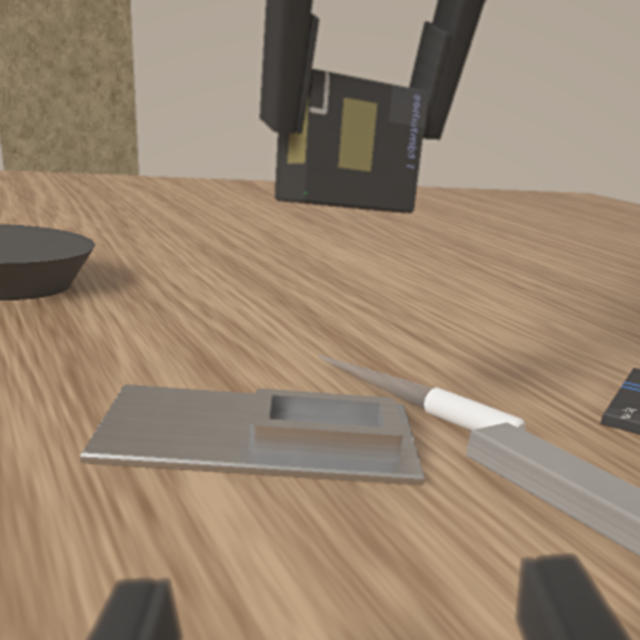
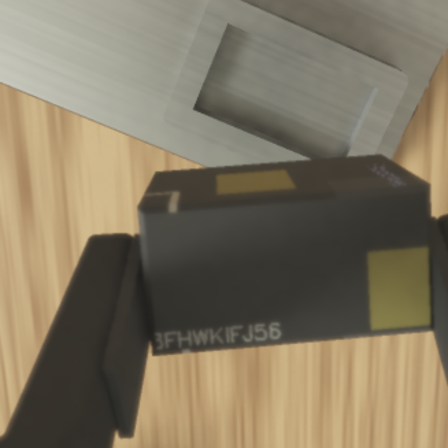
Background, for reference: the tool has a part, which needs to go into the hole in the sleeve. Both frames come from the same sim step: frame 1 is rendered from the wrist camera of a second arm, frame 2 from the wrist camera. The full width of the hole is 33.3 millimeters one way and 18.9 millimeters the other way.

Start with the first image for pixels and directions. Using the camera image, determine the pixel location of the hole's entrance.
(326, 410)
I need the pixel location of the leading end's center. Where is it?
(344, 207)
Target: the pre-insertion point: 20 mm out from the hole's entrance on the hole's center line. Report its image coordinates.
(332, 344)
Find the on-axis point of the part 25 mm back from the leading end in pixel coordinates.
(354, 90)
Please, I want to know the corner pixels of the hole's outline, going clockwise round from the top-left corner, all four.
(271, 394), (379, 402), (384, 427), (268, 419)
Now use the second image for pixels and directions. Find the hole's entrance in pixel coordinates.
(285, 99)
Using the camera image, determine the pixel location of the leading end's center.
(272, 220)
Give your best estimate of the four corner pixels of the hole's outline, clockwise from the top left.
(227, 23), (378, 89), (339, 171), (192, 109)
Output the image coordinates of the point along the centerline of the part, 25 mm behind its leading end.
(289, 268)
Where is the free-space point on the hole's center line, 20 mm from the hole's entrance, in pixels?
(288, 119)
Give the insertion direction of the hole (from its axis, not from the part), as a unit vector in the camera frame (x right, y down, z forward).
[0.00, -0.30, 0.95]
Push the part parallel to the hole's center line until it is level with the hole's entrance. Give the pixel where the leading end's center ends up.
(270, 130)
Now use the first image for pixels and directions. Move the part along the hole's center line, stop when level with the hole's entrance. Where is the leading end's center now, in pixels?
(325, 420)
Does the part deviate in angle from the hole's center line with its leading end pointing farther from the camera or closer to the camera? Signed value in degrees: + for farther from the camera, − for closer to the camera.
-8
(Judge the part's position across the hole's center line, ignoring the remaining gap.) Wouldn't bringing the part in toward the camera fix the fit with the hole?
No
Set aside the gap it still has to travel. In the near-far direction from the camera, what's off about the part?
It's too near the camera.
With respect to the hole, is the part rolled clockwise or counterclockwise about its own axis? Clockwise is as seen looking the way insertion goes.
counterclockwise
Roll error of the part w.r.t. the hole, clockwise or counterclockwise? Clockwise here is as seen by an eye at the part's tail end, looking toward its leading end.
counterclockwise
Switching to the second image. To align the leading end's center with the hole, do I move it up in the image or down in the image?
up
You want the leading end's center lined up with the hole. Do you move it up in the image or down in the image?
up
